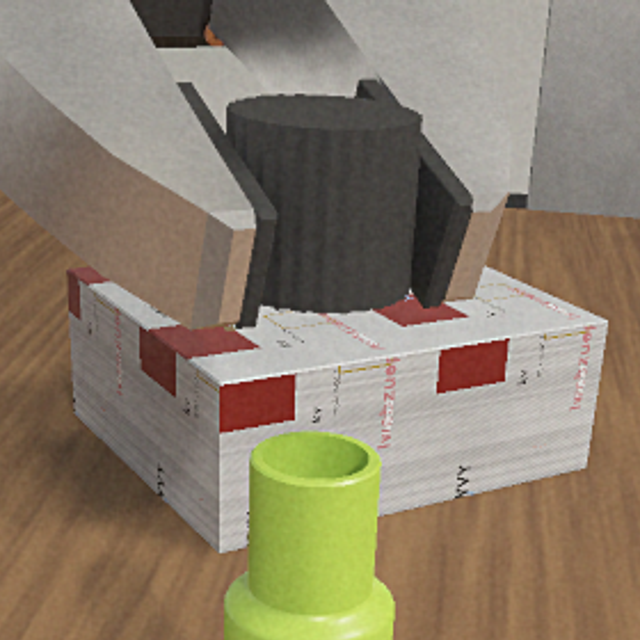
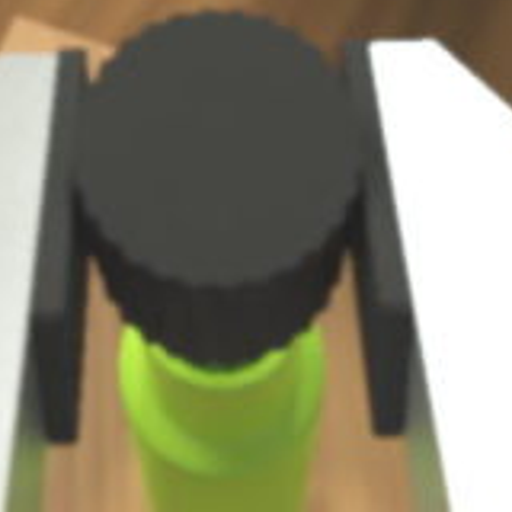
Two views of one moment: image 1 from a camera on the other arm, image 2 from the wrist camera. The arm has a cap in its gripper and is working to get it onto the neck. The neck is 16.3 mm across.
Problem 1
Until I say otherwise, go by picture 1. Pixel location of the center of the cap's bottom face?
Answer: [317, 284]

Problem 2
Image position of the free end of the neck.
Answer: [315, 456]

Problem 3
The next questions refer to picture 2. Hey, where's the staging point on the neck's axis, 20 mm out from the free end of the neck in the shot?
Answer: [218, 226]

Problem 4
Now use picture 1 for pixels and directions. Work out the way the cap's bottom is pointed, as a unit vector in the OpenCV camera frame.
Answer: [-0.06, 0.88, 0.47]

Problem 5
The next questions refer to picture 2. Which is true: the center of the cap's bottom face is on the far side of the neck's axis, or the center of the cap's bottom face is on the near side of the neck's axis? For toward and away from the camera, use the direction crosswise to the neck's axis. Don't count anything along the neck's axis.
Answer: near side

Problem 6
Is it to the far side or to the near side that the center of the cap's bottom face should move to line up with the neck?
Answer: far side

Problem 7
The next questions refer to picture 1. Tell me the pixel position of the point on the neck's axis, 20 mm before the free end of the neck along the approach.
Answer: [322, 299]

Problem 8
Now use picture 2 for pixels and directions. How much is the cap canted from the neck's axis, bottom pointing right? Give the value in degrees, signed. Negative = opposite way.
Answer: 0

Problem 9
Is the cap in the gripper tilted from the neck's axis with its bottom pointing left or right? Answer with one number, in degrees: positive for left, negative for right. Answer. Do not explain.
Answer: 0

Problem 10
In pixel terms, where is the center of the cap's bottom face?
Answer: [219, 233]

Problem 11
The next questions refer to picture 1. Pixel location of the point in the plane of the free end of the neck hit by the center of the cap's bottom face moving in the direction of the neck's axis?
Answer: [311, 452]

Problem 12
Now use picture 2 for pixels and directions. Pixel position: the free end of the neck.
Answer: [220, 301]

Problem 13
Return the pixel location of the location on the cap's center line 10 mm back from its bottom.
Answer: [218, 187]

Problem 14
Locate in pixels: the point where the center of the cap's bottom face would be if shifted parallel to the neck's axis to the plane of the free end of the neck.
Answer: [221, 313]

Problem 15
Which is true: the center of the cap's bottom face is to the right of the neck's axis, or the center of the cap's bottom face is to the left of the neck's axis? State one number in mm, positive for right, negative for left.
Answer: 0

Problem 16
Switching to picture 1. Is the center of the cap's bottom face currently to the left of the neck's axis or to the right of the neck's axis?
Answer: left

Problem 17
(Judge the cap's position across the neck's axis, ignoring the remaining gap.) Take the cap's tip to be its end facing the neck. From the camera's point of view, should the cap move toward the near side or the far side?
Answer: Toward the near side.
